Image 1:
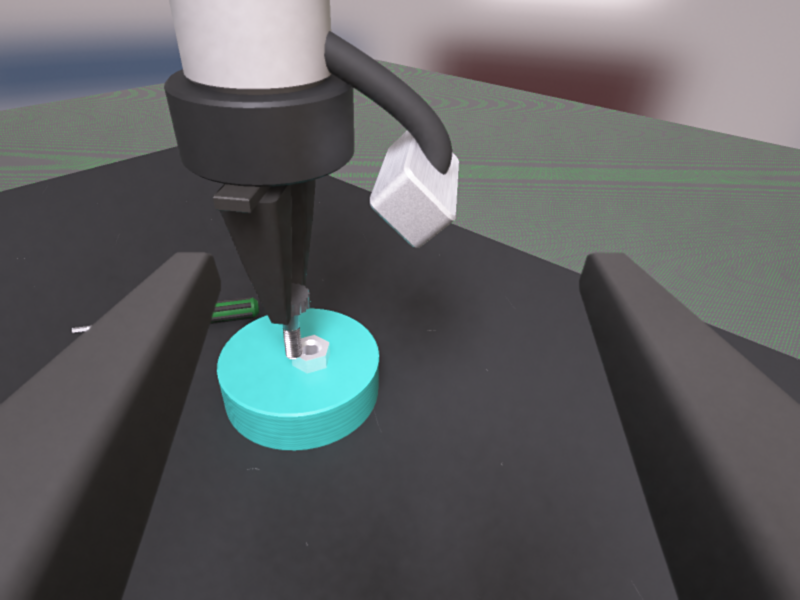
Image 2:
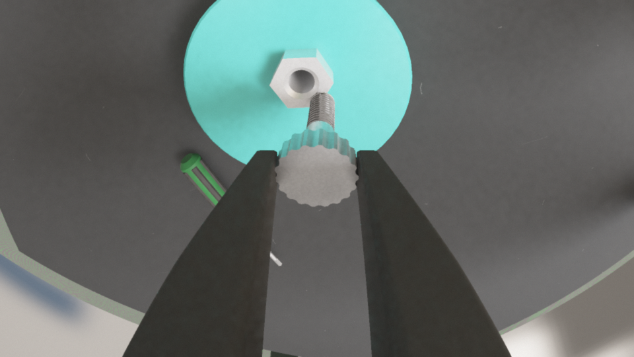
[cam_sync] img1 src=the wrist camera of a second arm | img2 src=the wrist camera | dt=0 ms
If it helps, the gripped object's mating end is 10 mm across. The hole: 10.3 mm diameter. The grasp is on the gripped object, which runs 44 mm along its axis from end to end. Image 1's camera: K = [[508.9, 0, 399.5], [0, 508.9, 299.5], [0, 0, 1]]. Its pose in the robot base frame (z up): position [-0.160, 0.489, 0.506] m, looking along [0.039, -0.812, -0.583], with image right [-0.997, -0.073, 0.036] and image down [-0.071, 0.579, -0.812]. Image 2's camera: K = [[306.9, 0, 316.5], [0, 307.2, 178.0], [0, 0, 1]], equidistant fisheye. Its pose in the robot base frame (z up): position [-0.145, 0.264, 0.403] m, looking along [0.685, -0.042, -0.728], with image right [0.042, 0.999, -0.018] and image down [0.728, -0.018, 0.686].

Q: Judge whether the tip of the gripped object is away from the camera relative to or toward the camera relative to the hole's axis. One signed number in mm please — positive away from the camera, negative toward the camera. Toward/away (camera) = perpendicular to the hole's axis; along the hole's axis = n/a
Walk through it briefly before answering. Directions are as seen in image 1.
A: Image 1: leading end at (293, 354), hole at (310, 347)
Image 2: leading end at (322, 102), hole at (301, 83)
Let g be the gap along the axis, d the offset away from image 1's camera, and s the offset to the right in image 1
s ≈ -10.3 mm
In image 1 it looks -3.2 mm out along the axis: 0.76 g + 0.65 d + 0.01 s = -3.2
In image 2 it looks 9.4 mm across the axis (right is positive): -0.88 d - 0.47 s = 9.4
Solving: g = 0.4 mm, d = -5.2 mm
=> -5.2

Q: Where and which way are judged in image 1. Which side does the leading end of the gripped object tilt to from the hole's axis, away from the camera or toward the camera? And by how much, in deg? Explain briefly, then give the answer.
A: Leading end at (293, 354)
20 mm back along its center line: (291, 328)
If it were straight, that would be at (290, 329)
The difference has a component of 0.8 px away from the camera
At about 1.06 px/mm, that's 0.8 / 1.06 = 0.8 mm
Its back end leans asin(0.8 / 20) = 2° that way, so its leading end points toward the camera
=> Toward, 2°

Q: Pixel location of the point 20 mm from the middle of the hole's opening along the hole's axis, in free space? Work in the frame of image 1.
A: (308, 322)

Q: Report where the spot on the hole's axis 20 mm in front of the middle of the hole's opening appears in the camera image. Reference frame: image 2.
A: (297, 109)

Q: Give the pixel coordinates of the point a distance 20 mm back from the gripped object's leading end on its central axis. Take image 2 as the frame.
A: (320, 130)

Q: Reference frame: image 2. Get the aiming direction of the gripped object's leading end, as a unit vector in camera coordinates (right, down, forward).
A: [0.06, -0.69, 0.73]

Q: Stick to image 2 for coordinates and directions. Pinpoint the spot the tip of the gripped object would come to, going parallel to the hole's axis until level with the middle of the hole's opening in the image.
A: (322, 102)

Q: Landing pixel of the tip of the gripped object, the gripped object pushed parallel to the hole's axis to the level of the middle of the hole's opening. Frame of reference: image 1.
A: (293, 355)
